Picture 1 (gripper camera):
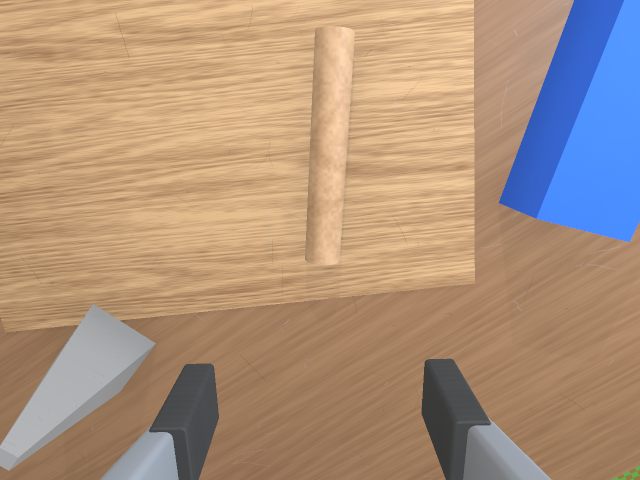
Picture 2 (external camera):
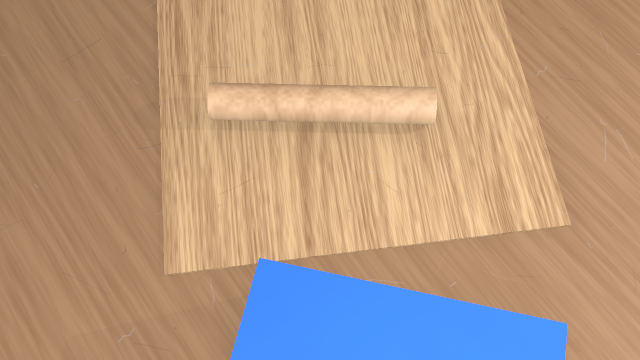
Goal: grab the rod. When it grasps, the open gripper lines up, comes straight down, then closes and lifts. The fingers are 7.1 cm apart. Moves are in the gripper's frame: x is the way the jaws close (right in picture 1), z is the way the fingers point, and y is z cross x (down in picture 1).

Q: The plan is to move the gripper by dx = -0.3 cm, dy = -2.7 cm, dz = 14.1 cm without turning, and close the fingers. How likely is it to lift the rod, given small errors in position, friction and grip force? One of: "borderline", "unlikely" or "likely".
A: borderline

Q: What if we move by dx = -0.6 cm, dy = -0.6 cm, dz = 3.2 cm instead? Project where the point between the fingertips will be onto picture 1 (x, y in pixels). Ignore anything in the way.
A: [303, 330]

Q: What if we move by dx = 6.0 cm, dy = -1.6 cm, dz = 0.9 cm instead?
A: [486, 332]

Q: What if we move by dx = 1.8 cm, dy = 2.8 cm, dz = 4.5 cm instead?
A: [358, 380]

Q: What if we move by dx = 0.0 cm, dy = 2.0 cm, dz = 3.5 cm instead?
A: [319, 378]
